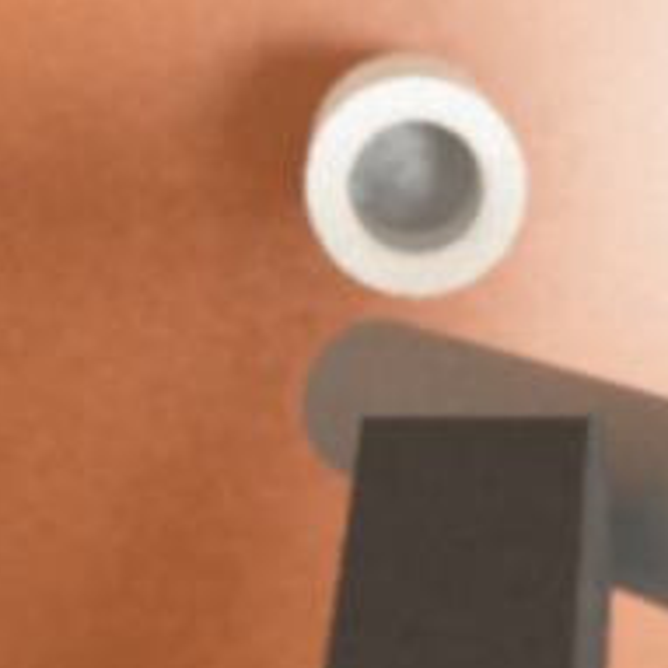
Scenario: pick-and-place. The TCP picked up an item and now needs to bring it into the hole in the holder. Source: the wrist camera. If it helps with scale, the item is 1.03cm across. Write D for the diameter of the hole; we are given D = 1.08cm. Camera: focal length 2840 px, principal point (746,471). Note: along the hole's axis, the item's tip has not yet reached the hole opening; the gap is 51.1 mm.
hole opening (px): (416,188)
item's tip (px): (380,402)
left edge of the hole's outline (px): (347,188)
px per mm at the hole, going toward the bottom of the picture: 12.7
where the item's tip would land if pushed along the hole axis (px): (373,289)

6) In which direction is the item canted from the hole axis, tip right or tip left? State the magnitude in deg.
23° left

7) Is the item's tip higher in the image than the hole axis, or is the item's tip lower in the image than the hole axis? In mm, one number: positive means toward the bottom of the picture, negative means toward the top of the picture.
+8

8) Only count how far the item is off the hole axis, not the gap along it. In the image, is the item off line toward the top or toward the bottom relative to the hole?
Toward the bottom

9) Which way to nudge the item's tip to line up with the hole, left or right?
right

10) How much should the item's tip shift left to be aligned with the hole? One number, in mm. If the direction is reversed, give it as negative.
-4
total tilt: 23°
